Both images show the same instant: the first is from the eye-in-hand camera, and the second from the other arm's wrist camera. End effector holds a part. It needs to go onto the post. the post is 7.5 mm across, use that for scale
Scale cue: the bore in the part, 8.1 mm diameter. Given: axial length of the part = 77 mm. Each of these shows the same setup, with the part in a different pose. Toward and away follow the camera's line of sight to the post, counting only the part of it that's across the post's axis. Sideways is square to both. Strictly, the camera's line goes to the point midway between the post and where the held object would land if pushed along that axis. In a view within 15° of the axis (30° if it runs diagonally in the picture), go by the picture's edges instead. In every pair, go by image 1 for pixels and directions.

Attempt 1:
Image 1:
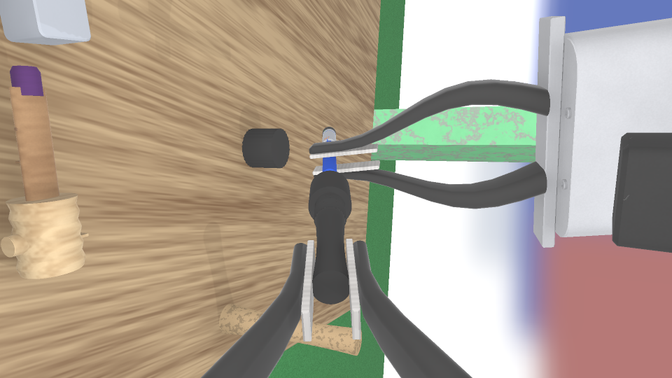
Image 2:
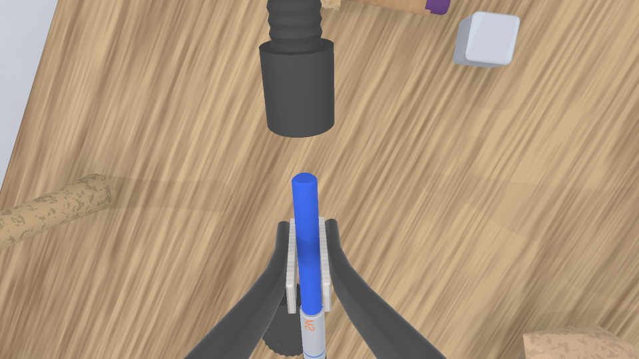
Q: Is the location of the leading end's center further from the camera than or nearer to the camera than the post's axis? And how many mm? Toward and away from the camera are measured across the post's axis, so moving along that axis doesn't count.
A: 0.0 mm
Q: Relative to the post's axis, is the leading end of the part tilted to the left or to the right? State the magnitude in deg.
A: 0 deg
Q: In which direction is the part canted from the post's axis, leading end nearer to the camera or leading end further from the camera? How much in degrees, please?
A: 0 deg
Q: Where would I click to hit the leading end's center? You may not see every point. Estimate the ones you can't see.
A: (329, 188)
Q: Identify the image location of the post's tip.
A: (329, 176)
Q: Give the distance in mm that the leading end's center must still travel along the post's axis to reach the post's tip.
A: 17.1 mm

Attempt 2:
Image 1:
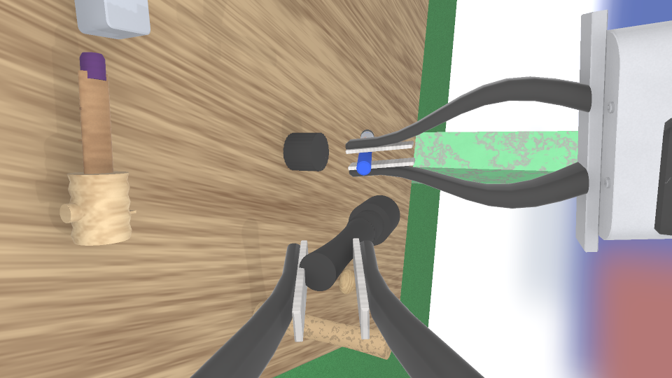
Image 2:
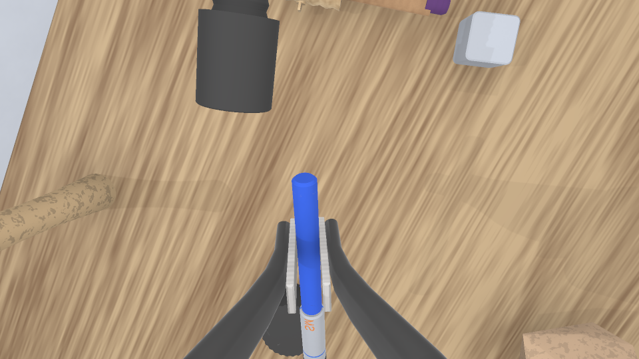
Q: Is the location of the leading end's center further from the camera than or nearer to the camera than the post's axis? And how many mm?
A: 14.5 mm further
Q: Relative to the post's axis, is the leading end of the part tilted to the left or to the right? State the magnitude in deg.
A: 14 deg right
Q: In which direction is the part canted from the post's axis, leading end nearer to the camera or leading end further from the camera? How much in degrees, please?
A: 8 deg further
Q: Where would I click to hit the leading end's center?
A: (380, 214)
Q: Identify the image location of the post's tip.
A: (363, 168)
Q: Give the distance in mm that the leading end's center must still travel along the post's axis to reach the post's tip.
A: 25.4 mm

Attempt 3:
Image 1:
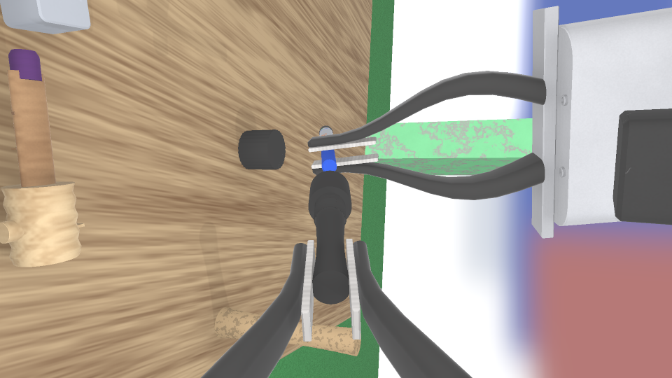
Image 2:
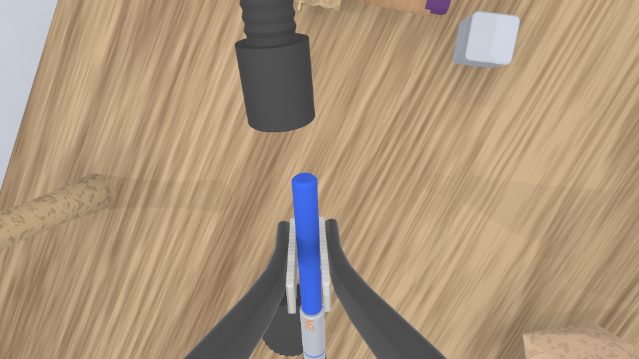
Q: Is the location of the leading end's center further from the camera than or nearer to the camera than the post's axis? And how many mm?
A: 5.2 mm further
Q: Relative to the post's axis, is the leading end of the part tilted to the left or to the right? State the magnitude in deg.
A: 2 deg right
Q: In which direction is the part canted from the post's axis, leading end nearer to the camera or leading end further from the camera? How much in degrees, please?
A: 2 deg nearer
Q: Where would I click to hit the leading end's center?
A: (329, 188)
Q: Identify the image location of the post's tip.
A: (329, 167)
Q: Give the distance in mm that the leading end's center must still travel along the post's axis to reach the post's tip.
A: 18.1 mm

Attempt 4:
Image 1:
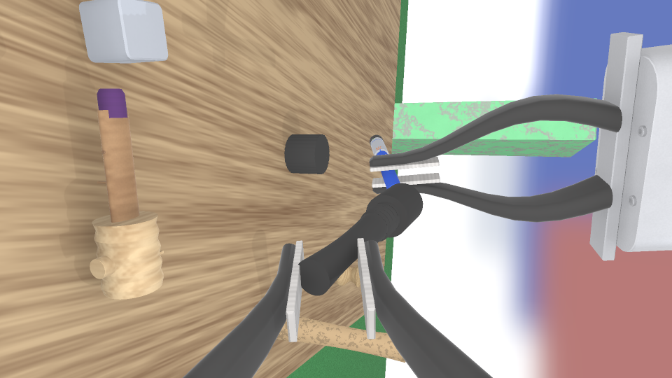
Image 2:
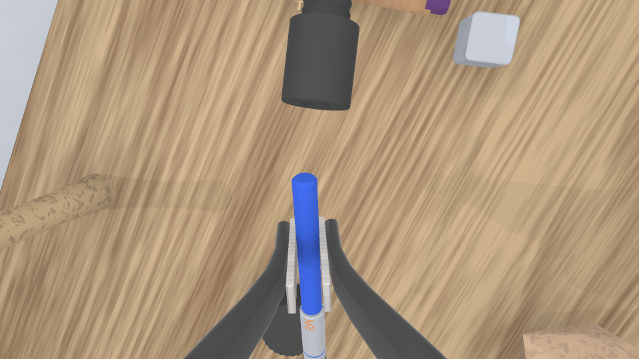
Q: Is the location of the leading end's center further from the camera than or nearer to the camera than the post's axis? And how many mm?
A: 3.8 mm nearer
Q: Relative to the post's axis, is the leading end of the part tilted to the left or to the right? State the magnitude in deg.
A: 25 deg right
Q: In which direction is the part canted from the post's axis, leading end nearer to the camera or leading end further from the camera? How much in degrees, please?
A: 17 deg further
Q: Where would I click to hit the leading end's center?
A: (403, 202)
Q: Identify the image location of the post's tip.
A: (395, 191)
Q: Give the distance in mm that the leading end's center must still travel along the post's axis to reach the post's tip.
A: 22.2 mm

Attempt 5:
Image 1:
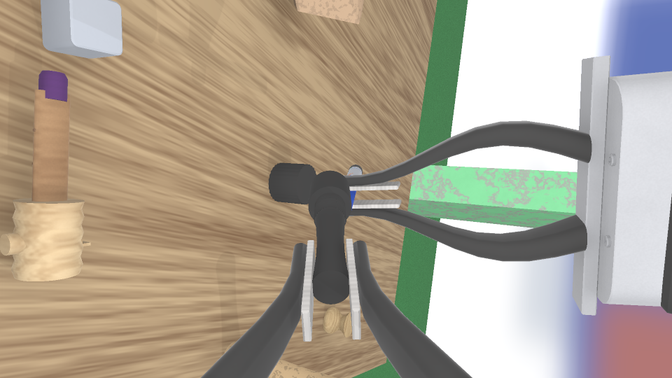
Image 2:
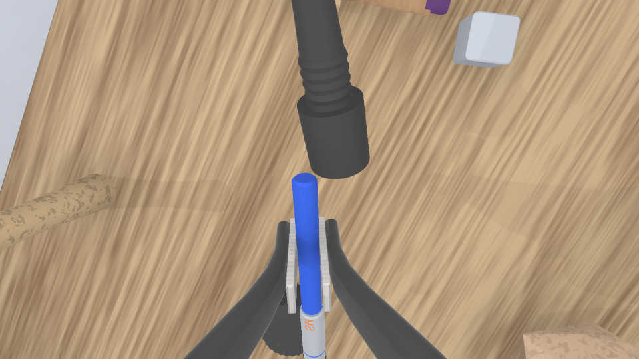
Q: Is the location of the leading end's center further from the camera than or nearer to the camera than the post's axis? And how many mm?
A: 7.3 mm nearer
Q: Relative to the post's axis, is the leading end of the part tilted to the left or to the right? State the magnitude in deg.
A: 9 deg left
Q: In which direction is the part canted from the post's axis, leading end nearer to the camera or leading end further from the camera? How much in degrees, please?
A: 4 deg nearer
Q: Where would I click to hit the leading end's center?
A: (329, 188)
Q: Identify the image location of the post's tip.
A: (343, 209)
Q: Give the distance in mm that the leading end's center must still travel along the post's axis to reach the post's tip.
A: 2.3 mm
